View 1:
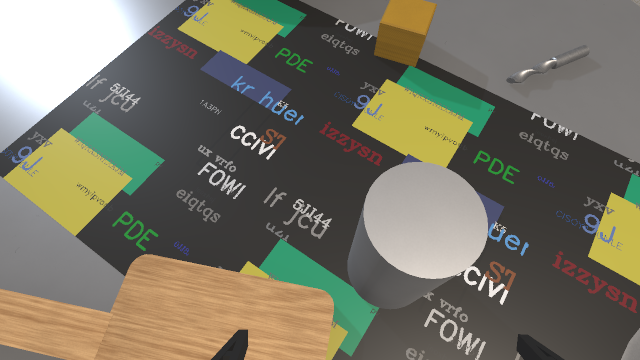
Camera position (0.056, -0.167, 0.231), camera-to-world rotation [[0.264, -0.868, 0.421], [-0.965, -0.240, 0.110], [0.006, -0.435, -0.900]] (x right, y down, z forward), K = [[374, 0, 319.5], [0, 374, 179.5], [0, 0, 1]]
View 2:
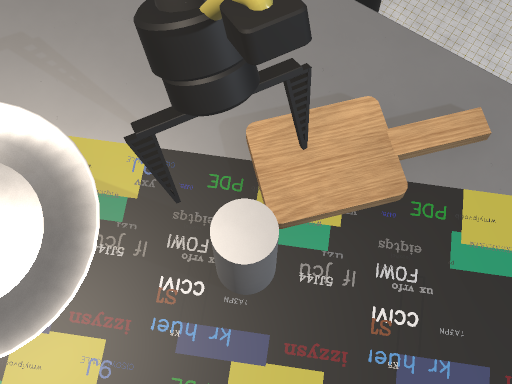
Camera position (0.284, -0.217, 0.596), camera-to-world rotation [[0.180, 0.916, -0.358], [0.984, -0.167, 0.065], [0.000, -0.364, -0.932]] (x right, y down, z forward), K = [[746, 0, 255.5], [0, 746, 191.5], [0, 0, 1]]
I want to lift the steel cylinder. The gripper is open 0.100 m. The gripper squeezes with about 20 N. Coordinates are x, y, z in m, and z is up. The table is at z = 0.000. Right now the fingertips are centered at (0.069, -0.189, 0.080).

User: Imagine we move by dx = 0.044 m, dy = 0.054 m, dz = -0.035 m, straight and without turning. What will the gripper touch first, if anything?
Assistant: The steel cylinder

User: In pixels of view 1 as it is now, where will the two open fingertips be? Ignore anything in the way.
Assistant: (191, 223) and (382, 226)

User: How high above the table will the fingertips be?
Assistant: 0.045 m

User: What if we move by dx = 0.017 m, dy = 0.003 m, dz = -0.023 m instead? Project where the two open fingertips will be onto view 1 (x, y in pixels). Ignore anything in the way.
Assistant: (264, 298) and (488, 302)

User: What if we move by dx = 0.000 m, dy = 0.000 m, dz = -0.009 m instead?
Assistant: (251, 339) and (506, 343)
